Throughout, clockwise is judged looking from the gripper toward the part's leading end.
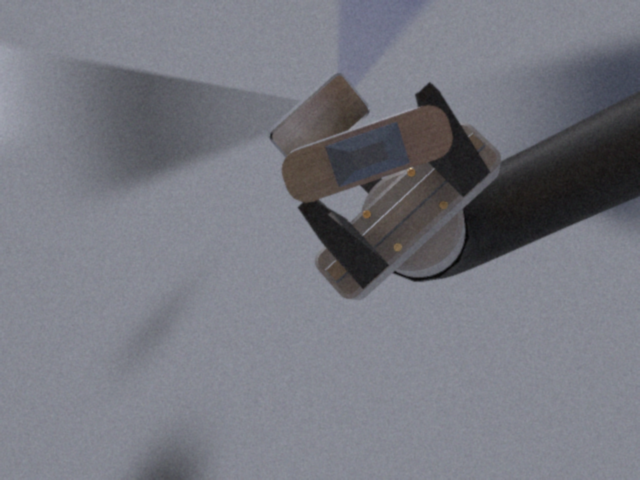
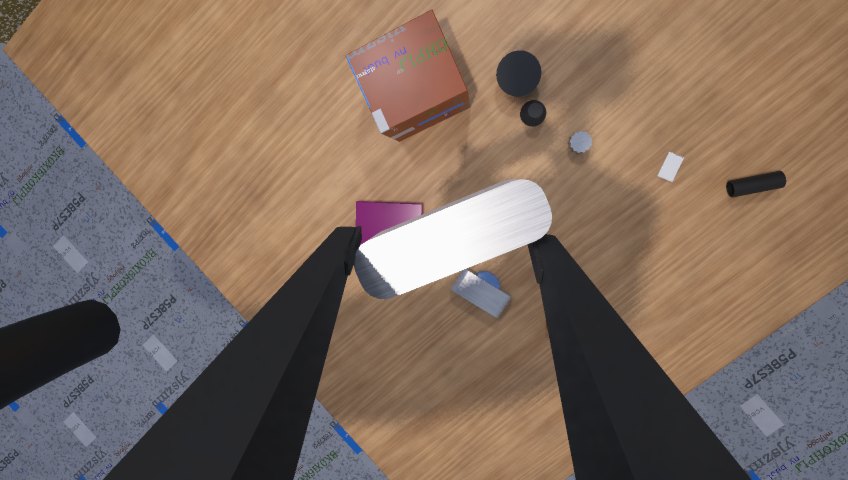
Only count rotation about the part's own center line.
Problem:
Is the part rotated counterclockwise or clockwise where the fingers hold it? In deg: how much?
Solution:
counterclockwise, 24.6°
